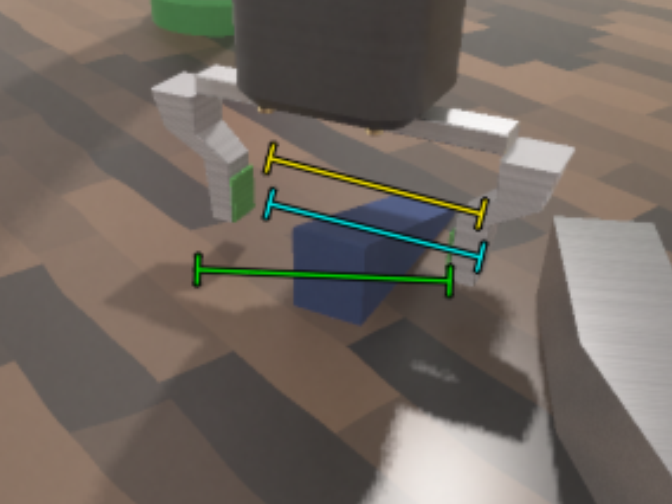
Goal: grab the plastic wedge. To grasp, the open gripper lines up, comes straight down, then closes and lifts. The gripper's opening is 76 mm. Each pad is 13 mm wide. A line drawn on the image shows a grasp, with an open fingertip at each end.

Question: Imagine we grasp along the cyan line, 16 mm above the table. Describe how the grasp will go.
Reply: It's held firmly, and lifts cleanly.
